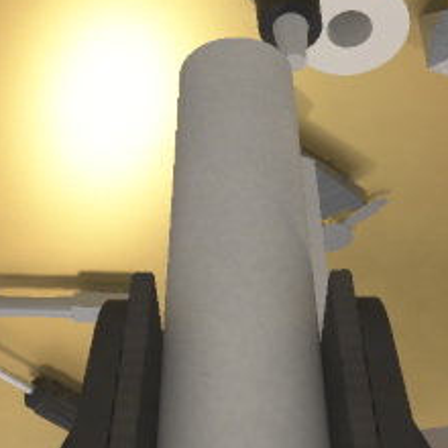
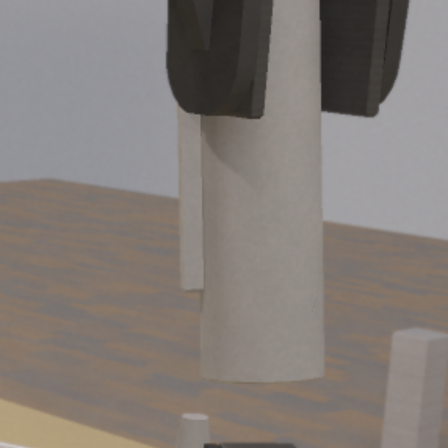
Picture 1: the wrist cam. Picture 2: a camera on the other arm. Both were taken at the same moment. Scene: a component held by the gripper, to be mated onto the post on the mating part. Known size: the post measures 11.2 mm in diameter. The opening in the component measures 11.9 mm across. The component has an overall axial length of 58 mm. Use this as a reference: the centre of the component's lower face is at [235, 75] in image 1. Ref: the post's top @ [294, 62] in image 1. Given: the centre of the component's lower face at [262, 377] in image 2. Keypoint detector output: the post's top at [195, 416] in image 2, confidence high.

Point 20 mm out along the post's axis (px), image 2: [207, 267]
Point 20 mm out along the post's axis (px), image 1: [307, 165]
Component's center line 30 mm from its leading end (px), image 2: [258, 148]
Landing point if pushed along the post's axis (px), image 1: [235, 52]
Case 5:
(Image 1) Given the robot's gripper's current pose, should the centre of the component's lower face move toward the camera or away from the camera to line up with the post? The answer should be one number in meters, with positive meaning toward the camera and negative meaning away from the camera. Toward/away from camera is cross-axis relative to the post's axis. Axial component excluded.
-0.0026
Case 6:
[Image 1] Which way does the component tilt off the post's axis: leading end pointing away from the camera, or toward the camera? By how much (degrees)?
Toward, 8°
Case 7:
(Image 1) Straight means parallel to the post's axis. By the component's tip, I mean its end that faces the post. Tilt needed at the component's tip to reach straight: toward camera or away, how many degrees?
Away, 8°
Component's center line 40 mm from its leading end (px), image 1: [242, 391]
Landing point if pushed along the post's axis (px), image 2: [258, 415]
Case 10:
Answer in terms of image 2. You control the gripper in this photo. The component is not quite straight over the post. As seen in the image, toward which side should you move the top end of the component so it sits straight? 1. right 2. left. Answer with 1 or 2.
1
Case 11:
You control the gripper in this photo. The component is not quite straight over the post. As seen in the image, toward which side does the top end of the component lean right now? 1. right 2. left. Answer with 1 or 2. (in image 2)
2
